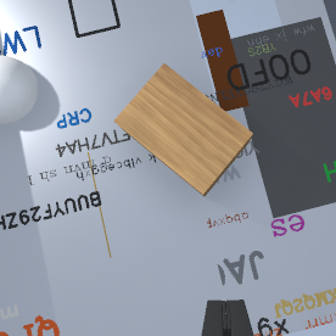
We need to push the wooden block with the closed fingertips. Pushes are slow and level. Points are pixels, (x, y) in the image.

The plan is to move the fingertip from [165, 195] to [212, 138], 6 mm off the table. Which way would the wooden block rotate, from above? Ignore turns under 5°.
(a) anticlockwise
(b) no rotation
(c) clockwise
a
